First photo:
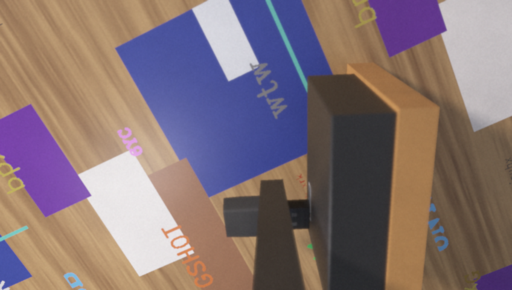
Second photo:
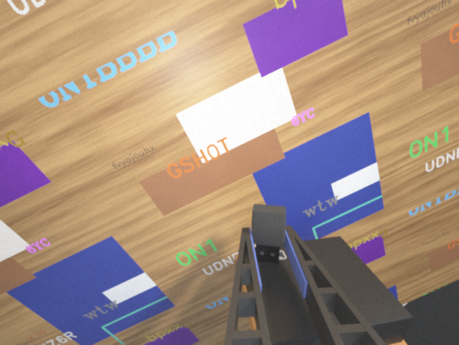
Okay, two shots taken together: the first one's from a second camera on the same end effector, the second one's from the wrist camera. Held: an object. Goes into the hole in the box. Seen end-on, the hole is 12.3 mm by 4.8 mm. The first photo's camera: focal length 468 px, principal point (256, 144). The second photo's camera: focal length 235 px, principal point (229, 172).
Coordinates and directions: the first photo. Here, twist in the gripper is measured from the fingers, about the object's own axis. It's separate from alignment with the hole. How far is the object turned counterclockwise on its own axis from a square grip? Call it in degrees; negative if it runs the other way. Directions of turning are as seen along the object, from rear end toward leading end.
-15
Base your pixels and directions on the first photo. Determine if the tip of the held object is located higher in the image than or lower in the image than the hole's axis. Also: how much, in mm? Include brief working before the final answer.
Leading end at (309, 214), hole at (309, 201)
Gap along the axis ≈ 0.5 mm
Pushed straight in, it lands at (310, 214)
Its miss has a component of 12.6 px down in the image
Scale that way ≈ 2.73 px/mm
Offset = 12.6 / 2.73 = 4.6 mm
Answer: 4.6 mm lower
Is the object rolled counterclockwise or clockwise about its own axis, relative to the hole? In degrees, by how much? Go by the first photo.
22° clockwise
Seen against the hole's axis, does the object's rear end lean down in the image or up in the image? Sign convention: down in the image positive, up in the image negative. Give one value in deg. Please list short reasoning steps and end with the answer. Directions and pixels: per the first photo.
Leading end at (309, 214)
30 mm back along its center line: (228, 217)
If it were straight, that would be at (227, 217)
The difference has a component of 0.3 px down in the image
At about 2.74 px/mm, that's 0.3 / 2.74 = 0.1 mm
Its rear end leans asin(0.1 / 30) = 0° that way
Answer: 0
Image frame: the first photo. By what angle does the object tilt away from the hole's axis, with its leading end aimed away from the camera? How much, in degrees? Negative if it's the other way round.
-2
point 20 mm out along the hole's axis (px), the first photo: (255, 203)
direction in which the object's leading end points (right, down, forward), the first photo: [1.00, -0.05, -0.02]
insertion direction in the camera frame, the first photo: [1.00, -0.04, 0.00]
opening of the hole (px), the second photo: (272, 256)
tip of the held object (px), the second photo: (267, 259)
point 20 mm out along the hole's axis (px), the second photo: (275, 225)
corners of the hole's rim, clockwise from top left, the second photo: (260, 254), (282, 251), (285, 257), (263, 260)
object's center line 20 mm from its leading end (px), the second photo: (268, 228)
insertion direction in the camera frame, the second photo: [0.01, 0.91, 0.41]
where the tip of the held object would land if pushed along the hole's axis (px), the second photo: (267, 260)
